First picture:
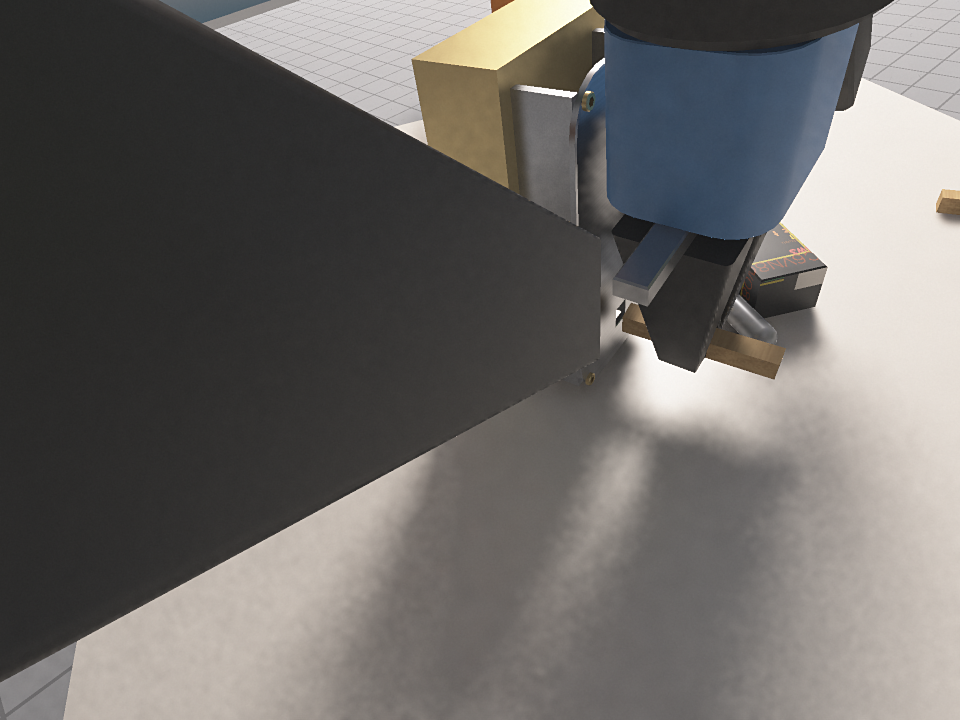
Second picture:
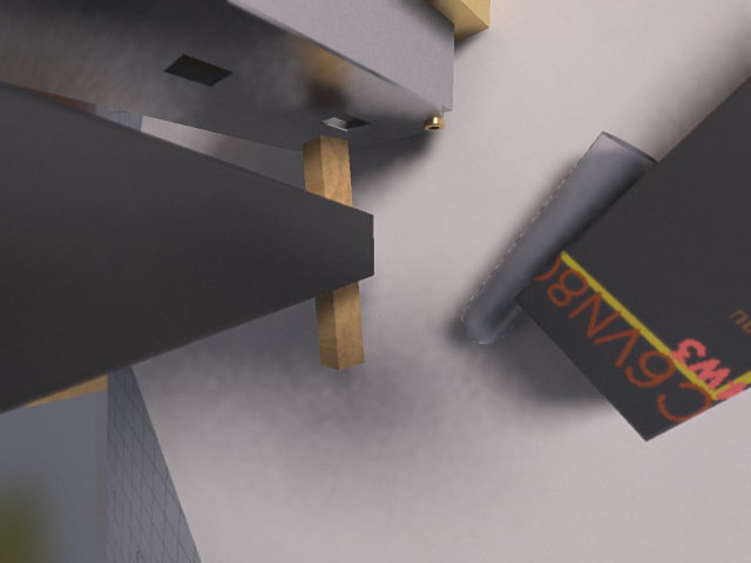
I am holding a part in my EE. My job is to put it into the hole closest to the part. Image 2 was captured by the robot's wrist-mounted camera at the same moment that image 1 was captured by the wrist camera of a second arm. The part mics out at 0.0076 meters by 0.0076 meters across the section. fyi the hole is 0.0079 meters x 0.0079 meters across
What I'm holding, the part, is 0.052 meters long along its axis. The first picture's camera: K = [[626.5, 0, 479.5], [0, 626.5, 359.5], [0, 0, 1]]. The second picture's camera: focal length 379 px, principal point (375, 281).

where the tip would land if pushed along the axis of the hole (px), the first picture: (615, 313)
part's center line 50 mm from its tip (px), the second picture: (341, 354)

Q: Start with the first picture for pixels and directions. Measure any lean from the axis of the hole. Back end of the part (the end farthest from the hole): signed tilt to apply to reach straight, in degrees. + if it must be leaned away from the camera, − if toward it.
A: -4.6°
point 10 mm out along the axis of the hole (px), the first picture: (646, 320)
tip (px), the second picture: (324, 142)
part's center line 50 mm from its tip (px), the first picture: (773, 361)

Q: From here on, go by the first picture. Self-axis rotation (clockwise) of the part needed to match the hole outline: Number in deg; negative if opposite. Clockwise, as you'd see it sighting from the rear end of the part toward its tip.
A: 5.6
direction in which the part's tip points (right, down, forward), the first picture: [-0.85, -0.32, 0.42]
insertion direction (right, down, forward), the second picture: [0.01, -1.00, -0.08]
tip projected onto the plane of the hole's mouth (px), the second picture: (324, 124)
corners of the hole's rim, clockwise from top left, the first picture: (626, 297), (625, 314), (615, 326), (616, 310)
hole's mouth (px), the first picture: (621, 312)

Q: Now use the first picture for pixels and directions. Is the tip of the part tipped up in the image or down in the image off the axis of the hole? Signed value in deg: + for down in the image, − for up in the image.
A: 1.0
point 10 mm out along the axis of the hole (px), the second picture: (345, 167)

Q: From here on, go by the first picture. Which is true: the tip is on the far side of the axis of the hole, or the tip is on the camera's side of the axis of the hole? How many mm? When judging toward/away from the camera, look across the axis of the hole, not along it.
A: camera's side, 4.9 mm

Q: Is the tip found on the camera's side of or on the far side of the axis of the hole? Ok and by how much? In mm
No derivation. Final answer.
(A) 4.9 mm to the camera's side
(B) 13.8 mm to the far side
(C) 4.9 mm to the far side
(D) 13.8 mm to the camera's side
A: A
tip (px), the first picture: (626, 317)
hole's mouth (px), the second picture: (345, 122)

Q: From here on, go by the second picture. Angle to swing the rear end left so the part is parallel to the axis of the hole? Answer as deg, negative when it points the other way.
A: 4.5
